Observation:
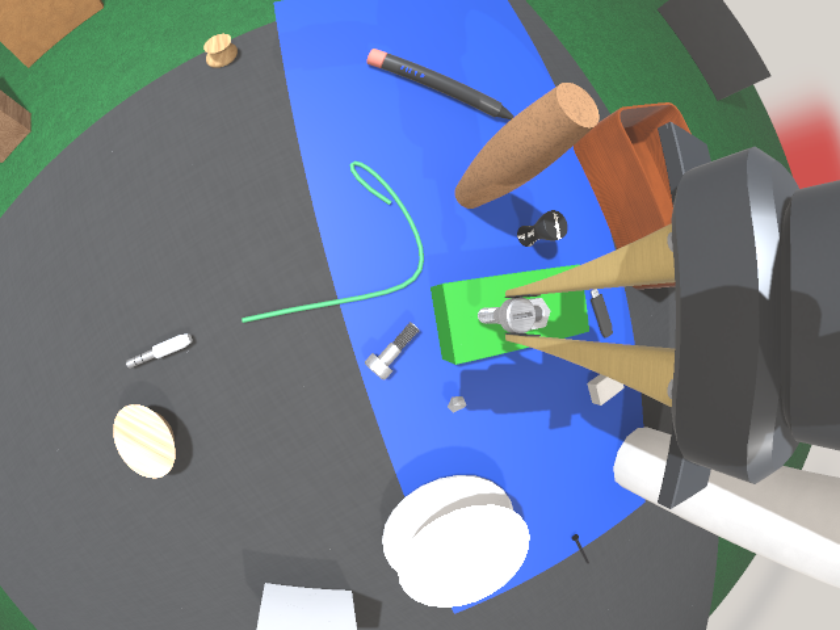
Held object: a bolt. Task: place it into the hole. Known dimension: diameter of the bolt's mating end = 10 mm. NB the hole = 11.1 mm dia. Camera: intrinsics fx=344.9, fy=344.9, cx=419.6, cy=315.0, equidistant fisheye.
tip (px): (484, 315)
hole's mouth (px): (537, 313)
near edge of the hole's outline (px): (530, 313)
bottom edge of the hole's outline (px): (537, 321)
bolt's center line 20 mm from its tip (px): (500, 315)
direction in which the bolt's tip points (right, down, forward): [-0.31, 0.00, 0.95]
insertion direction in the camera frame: [-0.24, 0.00, 0.97]
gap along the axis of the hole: 2 mm
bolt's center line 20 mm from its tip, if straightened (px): (498, 315)
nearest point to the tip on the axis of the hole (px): (539, 313)
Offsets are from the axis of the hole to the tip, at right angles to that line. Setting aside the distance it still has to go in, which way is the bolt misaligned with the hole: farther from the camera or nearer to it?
Nearer
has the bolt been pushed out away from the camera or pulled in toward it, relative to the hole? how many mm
pulled in toward the camera, 42 mm
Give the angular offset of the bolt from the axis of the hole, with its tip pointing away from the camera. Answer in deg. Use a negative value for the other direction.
-4.2
